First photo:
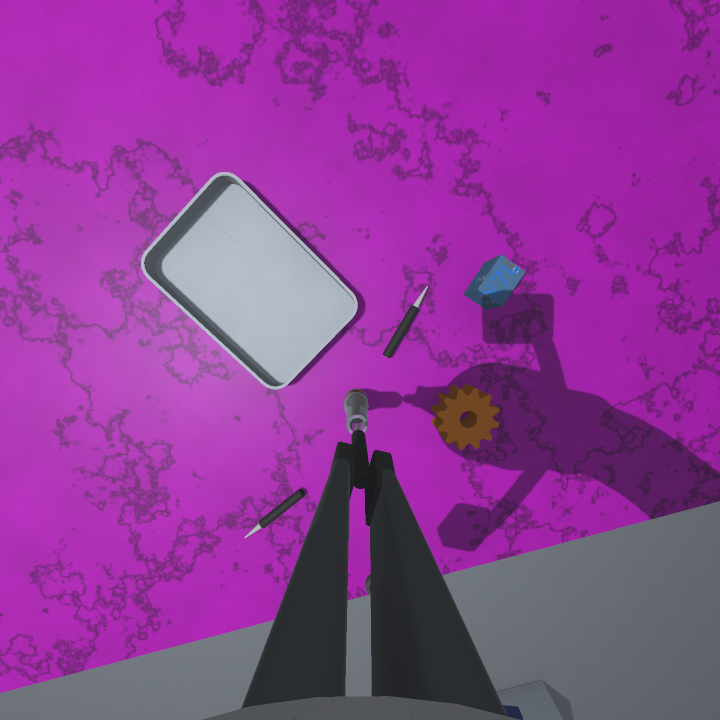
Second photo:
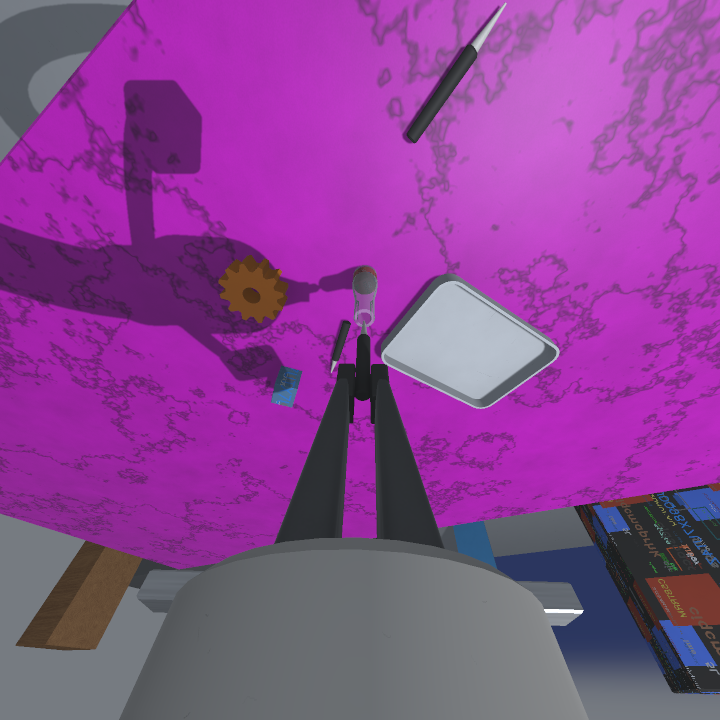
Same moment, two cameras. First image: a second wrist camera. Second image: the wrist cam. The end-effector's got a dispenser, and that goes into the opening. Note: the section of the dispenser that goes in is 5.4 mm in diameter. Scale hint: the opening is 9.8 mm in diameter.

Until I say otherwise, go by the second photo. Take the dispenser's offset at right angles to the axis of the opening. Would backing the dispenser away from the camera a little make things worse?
Yes

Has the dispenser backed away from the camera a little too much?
Yes

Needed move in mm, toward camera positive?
1 mm
